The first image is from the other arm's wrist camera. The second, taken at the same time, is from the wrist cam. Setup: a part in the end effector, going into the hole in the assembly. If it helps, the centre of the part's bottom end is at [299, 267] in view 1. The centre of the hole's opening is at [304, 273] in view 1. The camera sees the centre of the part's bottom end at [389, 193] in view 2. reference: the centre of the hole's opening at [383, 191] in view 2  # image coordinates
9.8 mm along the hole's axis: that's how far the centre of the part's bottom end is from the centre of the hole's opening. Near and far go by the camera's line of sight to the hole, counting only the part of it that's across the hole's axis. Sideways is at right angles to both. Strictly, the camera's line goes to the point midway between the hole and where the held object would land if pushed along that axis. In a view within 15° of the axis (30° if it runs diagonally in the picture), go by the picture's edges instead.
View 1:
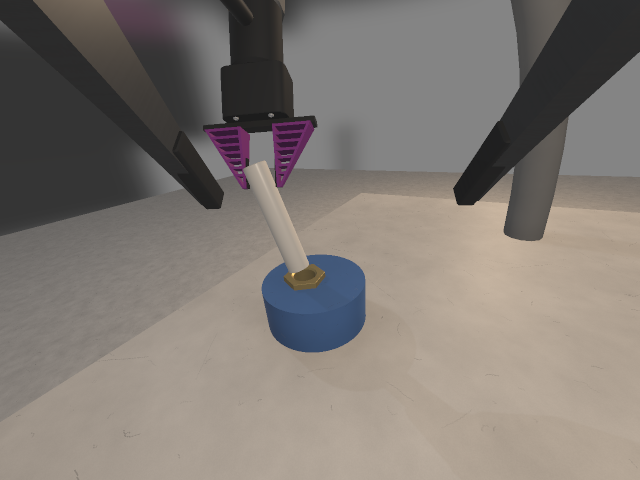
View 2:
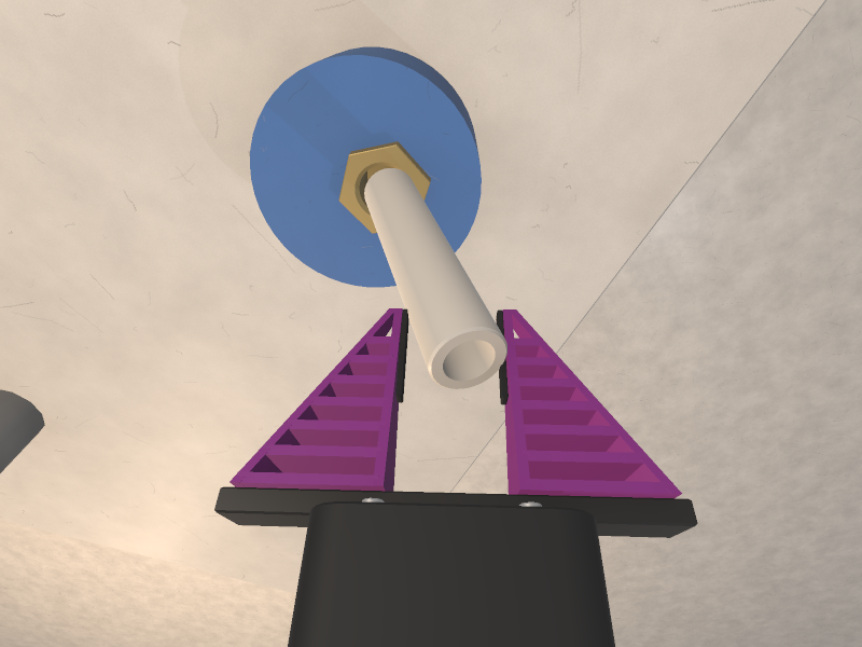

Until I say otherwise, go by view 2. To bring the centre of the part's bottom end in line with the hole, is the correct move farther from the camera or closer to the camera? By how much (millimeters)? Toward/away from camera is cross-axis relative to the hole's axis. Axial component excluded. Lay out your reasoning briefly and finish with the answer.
View 2: tip at [389, 193], hole at [383, 191]
View 1: tip at [299, 267], hole at [304, 273]
Let g be the gap along the axis, d the offset away from view 2's camera, and s the offset to the right in view 2
s ≈ 2.8 mm
In view 2 it looks -0.6 mm out along the axis: 0.34 g + 0.94 d - 0.02 s = -0.6
In view 1 it looks 7.5 mm out along the axis: 0.85 g + 0.42 d + 0.32 s = 7.5
Solving: g = 9.8 mm, d = -4.1 mm
Answer: farther, 4.1 mm

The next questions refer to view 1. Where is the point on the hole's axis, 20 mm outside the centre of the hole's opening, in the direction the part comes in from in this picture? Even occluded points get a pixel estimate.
[302, 258]

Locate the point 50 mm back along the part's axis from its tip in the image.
[280, 225]

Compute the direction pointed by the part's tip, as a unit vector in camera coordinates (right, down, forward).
[0.36, 0.90, 0.26]

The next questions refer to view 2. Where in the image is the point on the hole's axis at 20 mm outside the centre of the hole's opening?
[378, 206]

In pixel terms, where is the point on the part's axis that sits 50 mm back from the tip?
[415, 246]

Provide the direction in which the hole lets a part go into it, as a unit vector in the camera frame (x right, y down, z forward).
[0.04, -0.56, 0.83]

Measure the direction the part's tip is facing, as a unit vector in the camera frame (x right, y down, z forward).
[-0.26, -0.62, 0.74]

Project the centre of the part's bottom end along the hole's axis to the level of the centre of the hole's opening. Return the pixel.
[392, 186]

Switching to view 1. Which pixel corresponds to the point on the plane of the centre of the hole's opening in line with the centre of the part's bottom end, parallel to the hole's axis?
[300, 275]

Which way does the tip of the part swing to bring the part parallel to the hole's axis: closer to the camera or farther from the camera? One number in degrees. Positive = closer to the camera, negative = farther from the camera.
-10

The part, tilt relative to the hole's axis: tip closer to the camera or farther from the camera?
closer

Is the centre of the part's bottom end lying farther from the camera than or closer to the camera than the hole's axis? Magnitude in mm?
closer, 1.6 mm
